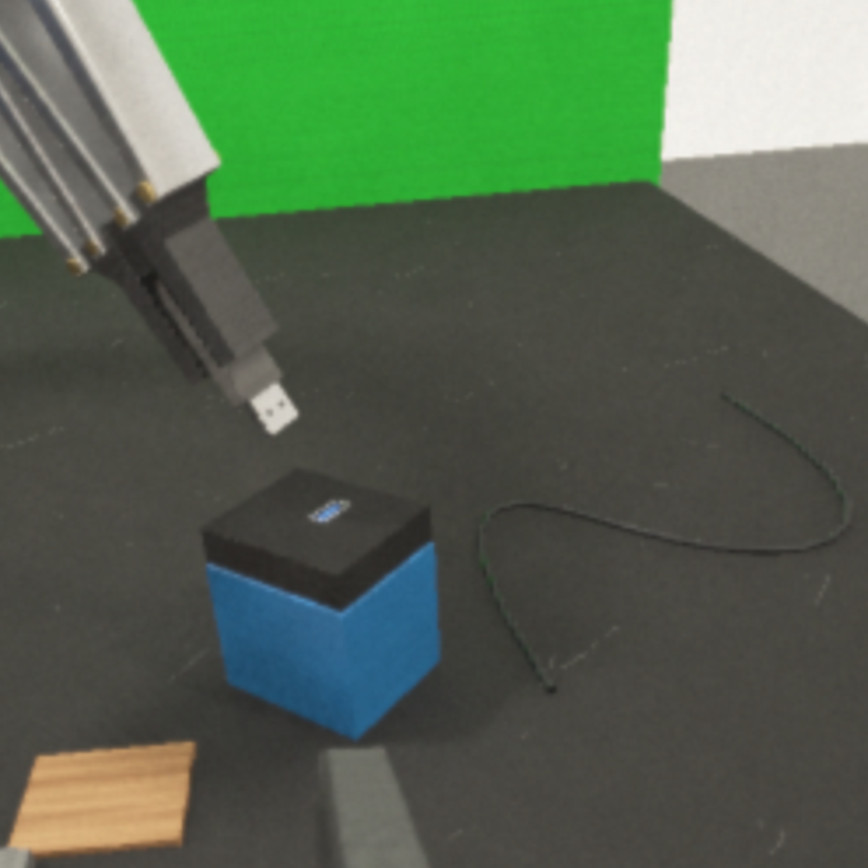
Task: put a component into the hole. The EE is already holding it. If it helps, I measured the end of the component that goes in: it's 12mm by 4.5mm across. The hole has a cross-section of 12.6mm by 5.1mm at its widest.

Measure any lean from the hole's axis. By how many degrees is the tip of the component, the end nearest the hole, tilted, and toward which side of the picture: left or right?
27° to the right
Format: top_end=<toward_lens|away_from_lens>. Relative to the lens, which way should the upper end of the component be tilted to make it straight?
top_end=toward_lens
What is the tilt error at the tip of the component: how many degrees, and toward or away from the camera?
17° toward the camera
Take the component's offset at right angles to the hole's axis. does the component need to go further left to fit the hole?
no
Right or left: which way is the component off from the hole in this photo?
It's off to the left.
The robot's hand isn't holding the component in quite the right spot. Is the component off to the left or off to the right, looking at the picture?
It's off to the left.
